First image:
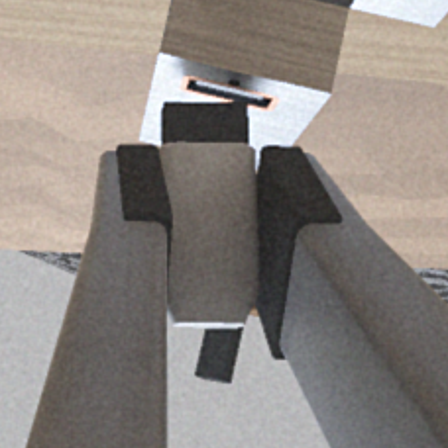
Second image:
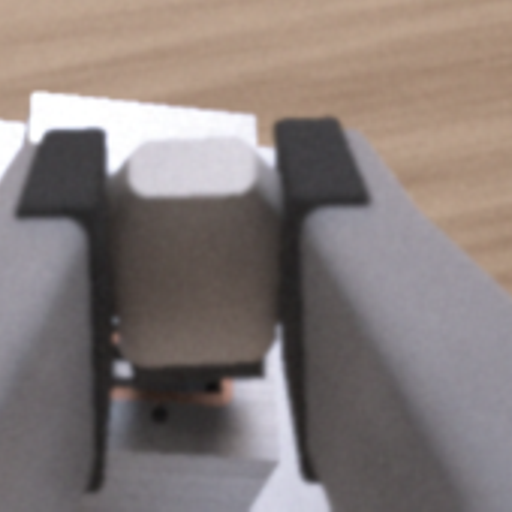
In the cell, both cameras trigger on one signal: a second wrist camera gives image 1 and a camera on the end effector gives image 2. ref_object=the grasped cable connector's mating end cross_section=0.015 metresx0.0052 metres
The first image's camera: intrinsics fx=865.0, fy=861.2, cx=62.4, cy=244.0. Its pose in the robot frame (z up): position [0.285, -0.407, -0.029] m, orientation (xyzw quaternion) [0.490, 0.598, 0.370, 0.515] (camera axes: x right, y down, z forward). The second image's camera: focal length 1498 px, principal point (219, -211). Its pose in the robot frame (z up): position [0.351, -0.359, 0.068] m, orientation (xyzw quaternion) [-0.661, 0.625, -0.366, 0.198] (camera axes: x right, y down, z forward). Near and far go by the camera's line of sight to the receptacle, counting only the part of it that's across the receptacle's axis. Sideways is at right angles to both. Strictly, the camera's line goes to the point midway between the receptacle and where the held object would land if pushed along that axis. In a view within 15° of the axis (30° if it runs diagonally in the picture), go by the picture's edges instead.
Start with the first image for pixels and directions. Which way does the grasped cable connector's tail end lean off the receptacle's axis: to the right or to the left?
right
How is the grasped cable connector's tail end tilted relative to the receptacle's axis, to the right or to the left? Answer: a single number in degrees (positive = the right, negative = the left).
14
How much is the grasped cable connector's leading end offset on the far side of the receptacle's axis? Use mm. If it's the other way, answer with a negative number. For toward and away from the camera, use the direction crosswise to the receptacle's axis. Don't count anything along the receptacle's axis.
-1.0
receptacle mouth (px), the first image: (228, 93)
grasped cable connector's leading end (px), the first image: (203, 106)
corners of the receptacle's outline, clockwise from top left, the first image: (189, 78), (273, 98), (267, 109), (185, 89)
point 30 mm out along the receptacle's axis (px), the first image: (191, 252)
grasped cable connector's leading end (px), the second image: (198, 361)
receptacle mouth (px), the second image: (158, 368)
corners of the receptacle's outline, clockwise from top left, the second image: (92, 341), (221, 349), (223, 395), (91, 386)
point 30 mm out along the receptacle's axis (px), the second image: (220, 229)
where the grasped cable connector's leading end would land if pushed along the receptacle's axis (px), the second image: (190, 376)
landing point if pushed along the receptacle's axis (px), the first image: (208, 87)
